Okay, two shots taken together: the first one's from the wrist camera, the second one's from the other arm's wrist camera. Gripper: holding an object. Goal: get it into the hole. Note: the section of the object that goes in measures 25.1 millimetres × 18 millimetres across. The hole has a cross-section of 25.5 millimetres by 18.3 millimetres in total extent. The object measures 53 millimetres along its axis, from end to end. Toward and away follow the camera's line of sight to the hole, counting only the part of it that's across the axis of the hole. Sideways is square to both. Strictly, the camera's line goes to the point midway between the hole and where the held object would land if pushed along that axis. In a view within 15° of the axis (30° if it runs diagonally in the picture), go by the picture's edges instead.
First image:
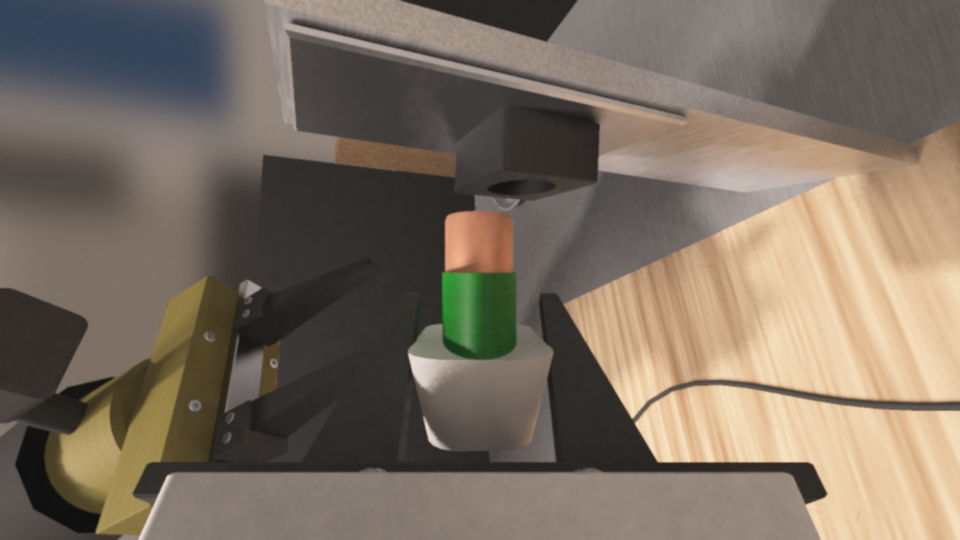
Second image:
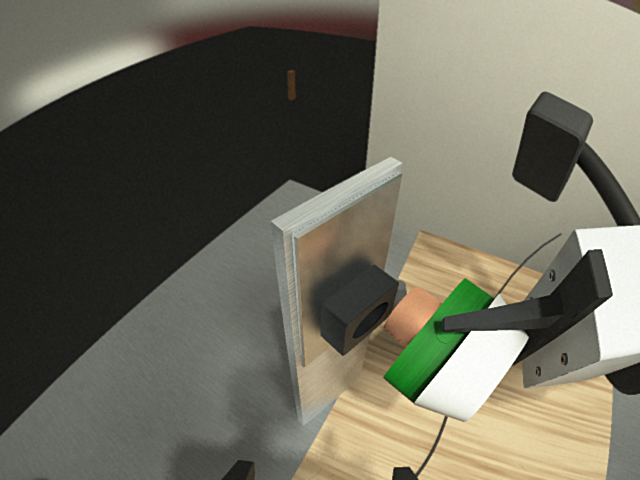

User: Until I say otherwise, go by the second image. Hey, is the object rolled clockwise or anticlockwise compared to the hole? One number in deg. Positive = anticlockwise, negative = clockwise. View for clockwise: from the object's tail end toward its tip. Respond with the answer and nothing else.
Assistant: 21

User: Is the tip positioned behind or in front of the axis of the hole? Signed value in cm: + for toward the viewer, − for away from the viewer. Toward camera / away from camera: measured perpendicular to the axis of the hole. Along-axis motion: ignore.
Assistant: 0.98

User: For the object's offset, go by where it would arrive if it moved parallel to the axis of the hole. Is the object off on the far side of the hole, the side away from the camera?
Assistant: No

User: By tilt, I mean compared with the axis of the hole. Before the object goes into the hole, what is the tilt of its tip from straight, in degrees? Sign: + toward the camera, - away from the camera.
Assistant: +2°

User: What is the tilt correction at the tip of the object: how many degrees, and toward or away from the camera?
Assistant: 2° away from the camera

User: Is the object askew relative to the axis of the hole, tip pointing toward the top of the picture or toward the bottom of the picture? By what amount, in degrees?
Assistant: 0 degrees

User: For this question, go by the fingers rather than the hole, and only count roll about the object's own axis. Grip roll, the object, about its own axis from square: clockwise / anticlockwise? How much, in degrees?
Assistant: 1 degree clockwise
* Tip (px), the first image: (479, 217)
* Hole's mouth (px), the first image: (520, 188)
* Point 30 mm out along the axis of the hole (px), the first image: (516, 289)
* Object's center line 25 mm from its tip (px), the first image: (479, 310)
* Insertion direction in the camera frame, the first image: [0.03, -1.00, 0.00]
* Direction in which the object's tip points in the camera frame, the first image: [0.00, -1.00, 0.00]
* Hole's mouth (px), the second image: (371, 320)
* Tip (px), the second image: (401, 307)
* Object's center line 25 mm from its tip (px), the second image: (445, 341)
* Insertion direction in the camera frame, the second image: [-0.68, -0.52, 0.52]
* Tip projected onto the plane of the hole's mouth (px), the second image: (383, 294)
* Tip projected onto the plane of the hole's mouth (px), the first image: (480, 178)
